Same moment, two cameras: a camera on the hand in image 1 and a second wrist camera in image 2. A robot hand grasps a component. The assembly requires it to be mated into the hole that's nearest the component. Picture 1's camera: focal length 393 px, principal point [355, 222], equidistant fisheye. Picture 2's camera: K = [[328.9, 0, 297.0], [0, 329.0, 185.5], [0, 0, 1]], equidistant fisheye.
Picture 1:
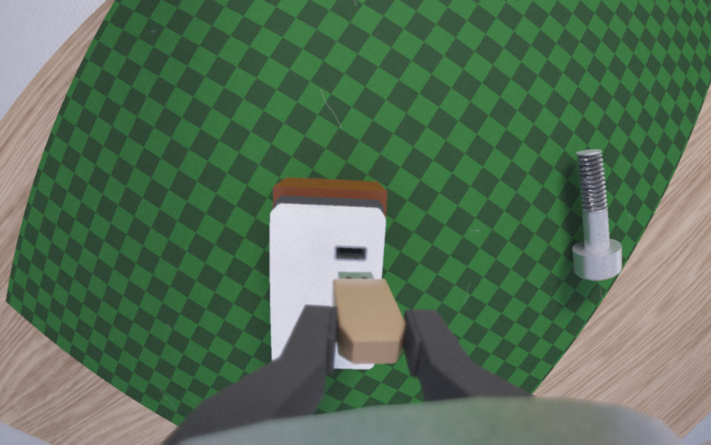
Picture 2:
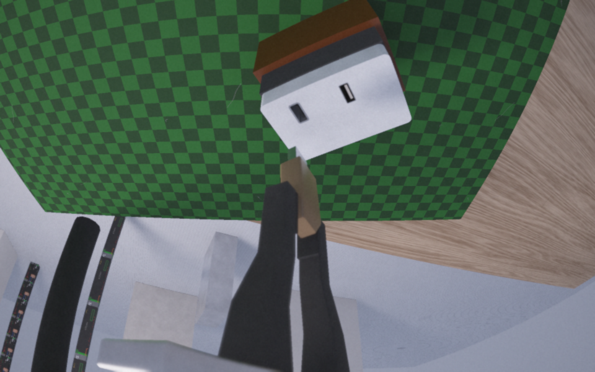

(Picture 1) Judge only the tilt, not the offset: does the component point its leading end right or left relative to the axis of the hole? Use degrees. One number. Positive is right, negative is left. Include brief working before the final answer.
Leading end at [354, 277]
30 mm back along its center line: [366, 321]
If it were straight, that would be at [358, 314]
The difference has a component of 7.0 px right
At about 3.65 px/mm, that's 7.0 / 3.65 = 1.9 mm
Its back end leans asin(1.9 / 30) = 4° that way, so its leading end points left
So: -4
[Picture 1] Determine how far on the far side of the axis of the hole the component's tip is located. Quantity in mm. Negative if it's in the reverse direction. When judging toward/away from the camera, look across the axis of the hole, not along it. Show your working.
Picture 1: leading end at [354, 277], hole at [350, 253]
Picture 2: leading end at [297, 155], hole at [298, 113]
Let g be the gap along the axis, d the offset away from picture 1's camera, and s the offset to the right in picture 1
s ≈ 0.2 mm
In picture 1 it looks 8.3 mm out along the axis: 0.28 g + 0.96 d = 8.3
In picture 2 it looks 20.7 mm out along the axis: 0.59 g - 0.47 d - 0.66 s = 20.7
Solving: g = 34.2 mm, d = -1.3 mm
So: -1.3
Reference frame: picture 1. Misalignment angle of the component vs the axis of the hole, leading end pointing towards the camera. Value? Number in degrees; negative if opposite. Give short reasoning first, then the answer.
If it were straight, the component would be seen about 20° from end-on
It's seen about 25° from end-on
Its back end leans 25 - 20 = 5° away from the camera, so its leading end points towards the camera
So: 5
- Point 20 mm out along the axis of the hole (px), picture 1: [352, 268]
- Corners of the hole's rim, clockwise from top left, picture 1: [336, 247], [365, 248], [364, 259], [335, 258]
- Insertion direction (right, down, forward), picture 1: [-0.04, -0.20, 0.98]
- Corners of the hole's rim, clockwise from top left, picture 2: [289, 106], [297, 103], [308, 119], [300, 122]
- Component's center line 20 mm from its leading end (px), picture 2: [299, 183]
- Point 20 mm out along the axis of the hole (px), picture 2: [299, 135]
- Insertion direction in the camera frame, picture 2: [-0.01, -0.75, 0.66]
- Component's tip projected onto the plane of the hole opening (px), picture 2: [296, 114]
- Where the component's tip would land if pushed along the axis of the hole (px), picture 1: [350, 250]
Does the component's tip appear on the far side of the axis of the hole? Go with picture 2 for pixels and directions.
Yes
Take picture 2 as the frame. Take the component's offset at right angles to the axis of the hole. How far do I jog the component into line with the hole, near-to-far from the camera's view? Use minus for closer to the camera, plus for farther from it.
-0.7 mm
